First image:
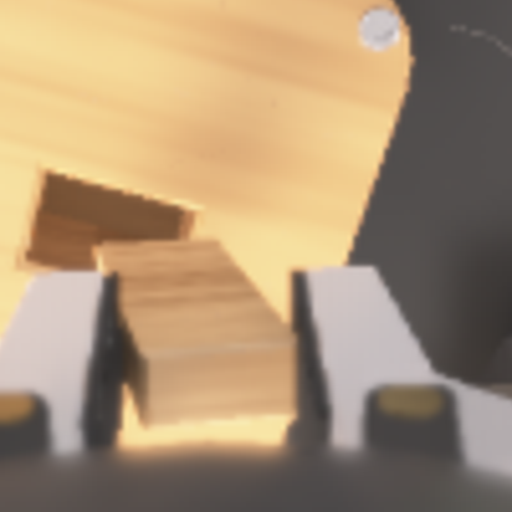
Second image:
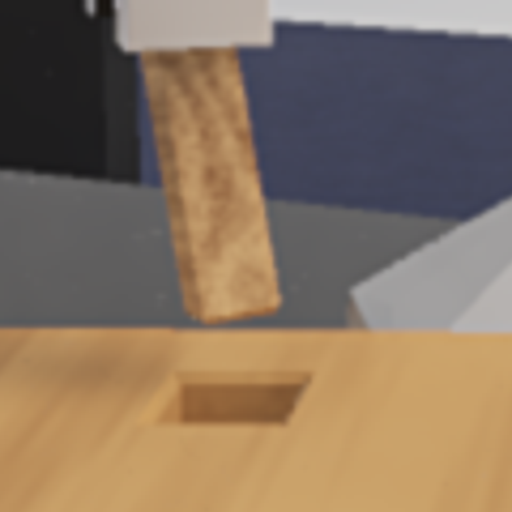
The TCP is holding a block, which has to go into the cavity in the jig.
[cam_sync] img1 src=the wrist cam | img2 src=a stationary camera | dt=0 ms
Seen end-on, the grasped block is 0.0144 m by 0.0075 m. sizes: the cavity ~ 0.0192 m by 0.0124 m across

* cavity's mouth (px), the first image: [109, 239]
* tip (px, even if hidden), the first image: [156, 270]
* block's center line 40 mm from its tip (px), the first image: [216, 377]
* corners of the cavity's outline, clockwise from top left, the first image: [45, 172], [198, 213], [171, 302], [23, 264]
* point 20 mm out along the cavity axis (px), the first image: [99, 302]
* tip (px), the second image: [233, 315]
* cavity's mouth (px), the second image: [227, 397]
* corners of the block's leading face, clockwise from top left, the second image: [193, 318], [254, 307], [274, 312], [210, 324]
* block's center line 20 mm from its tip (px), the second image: [198, 113]
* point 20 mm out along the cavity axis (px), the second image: [222, 193]
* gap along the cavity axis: 7 mm
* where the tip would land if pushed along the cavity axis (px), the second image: [234, 382]
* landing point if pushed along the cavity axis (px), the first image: [157, 250]

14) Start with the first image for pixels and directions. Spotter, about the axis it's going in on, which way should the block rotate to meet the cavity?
Clockwise

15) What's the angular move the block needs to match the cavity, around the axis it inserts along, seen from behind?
17 degrees clockwise

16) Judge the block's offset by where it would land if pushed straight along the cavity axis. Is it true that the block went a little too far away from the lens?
Yes

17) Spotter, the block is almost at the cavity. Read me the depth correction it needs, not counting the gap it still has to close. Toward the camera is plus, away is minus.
+1 mm

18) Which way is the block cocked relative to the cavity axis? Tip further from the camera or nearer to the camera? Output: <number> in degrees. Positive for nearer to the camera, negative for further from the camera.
-9

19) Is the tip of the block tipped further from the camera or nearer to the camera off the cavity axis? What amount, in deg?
further, 9°

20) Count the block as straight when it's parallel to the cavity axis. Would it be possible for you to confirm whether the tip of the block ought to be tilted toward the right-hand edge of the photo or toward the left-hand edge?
It ought to be tilted toward the right-hand edge.

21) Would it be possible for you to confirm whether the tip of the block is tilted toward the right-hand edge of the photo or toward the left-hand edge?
It is tilted toward the left-hand edge.

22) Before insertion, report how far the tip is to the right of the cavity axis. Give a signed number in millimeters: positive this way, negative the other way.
6

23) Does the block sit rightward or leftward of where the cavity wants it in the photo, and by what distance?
Rightward, 6 mm

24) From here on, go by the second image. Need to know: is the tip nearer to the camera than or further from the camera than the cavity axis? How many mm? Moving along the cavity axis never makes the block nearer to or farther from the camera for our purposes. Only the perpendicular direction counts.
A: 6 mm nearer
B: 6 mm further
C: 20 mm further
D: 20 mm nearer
B
